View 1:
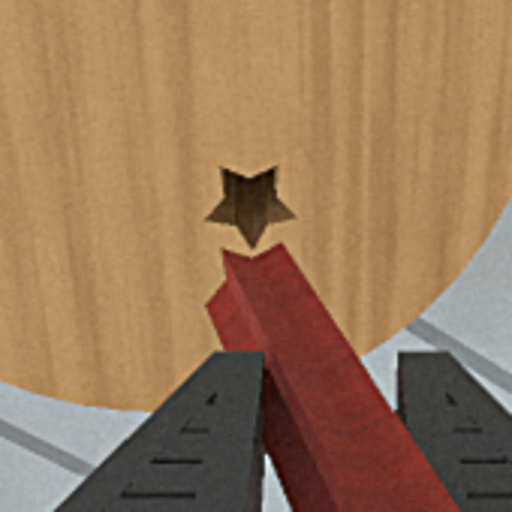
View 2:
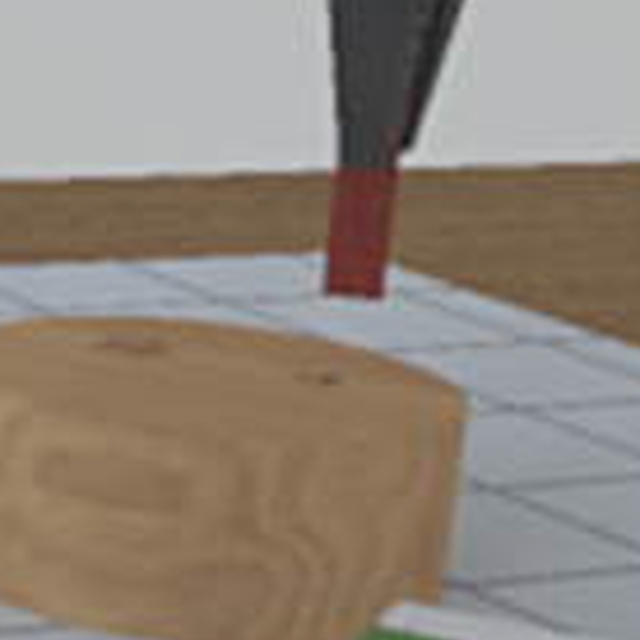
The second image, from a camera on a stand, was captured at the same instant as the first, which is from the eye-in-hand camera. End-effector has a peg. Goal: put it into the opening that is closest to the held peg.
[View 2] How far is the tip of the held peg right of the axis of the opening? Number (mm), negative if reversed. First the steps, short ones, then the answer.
Tip at [351, 298], opening at [321, 379]
Gap along the axis ≈ 12.8 mm
Pushed straight in, it lands at [340, 383]
Its miss has a component of 18.9 px right
Scale that way ≈ 6.84 px/mm
Offset = 18.9 / 6.84 = 2.8 mm
So: 2.8
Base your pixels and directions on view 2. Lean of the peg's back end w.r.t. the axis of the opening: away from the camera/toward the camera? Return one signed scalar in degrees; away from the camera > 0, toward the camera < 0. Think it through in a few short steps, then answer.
If it were straight, the peg would be seen about 79° from end-on
It's seen about 89° from end-on
Its back end leans 89 - 79 = 10° away from the camera, so its tip points toward the camera
So: 10
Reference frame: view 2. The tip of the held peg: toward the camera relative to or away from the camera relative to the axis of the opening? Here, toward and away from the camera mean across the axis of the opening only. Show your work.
View 2: tip at [351, 298], opening at [321, 379]
View 1: tip at [253, 285], opening at [250, 204]
Let g be the gap along the axis, d the offset away from view 2's camera, and s the offset to the right in view 2
s ≈ 2.8 mm
In view 2 it looks 12.3 mm out along the axis: 0.98 g + 0.22 d = 12.3
In view 1 it looks -0.1 mm across the axis (right is positive): 0.96 d + 0.26 s = -0.1
Solving: g = 12.7 mm, d = -0.9 mm
So: Toward
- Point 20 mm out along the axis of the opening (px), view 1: [253, 289]
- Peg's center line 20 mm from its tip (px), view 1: [302, 376]
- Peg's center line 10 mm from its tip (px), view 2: [359, 230]
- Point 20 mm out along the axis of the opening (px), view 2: [338, 247]
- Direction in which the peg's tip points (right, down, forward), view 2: [-0.10, 0.99, 0.12]
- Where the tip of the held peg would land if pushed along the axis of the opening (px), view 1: [251, 232]
